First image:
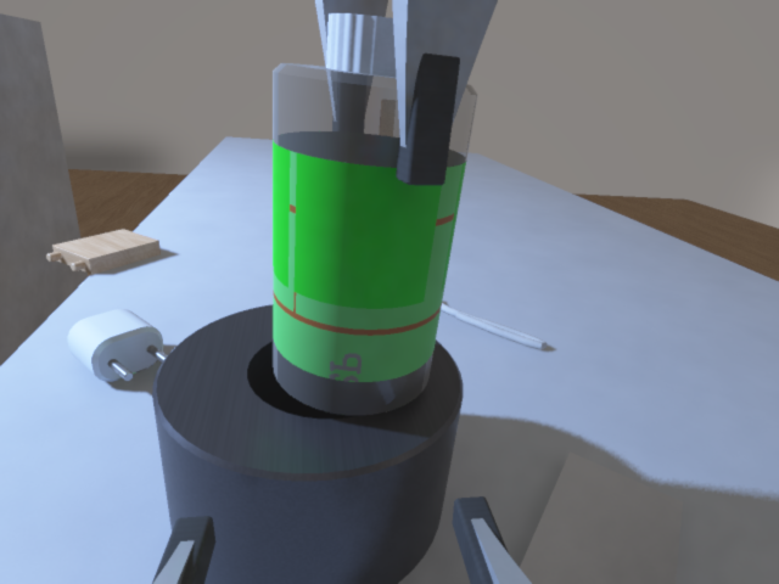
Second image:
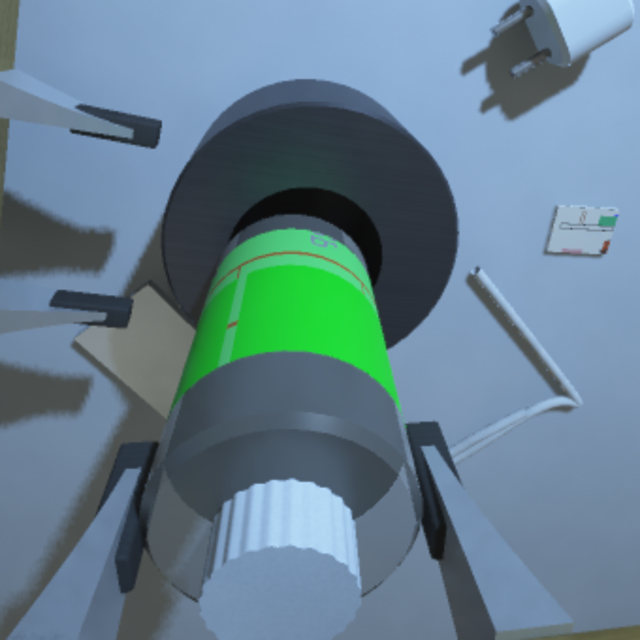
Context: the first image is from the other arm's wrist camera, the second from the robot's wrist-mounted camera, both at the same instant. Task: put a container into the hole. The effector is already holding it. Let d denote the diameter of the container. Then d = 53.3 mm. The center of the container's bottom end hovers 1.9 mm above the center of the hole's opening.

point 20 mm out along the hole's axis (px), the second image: (307, 289)
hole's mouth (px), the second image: (305, 261)
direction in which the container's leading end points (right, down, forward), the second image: [-0.07, -0.34, 0.94]
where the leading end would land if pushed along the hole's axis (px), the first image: (351, 372)
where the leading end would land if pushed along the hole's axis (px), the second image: (292, 279)
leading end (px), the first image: (352, 367)
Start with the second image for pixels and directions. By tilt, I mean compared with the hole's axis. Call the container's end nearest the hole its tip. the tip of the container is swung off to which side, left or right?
right
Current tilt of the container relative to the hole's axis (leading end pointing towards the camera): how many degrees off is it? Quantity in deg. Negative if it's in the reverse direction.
0
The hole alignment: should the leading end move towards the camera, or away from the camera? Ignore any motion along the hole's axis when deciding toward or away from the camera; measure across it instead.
towards
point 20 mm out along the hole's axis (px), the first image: (330, 317)
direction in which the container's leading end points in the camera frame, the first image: [-0.11, 0.90, 0.43]
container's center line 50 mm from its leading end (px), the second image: (289, 377)
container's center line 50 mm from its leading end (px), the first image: (364, 230)
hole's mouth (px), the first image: (328, 367)
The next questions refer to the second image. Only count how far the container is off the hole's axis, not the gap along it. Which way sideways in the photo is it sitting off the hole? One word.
left
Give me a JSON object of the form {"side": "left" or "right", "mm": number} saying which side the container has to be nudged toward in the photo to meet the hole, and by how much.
{"side": "right", "mm": 4.9}
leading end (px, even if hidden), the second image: (292, 281)
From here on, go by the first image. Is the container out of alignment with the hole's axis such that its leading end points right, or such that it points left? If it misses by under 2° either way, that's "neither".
neither
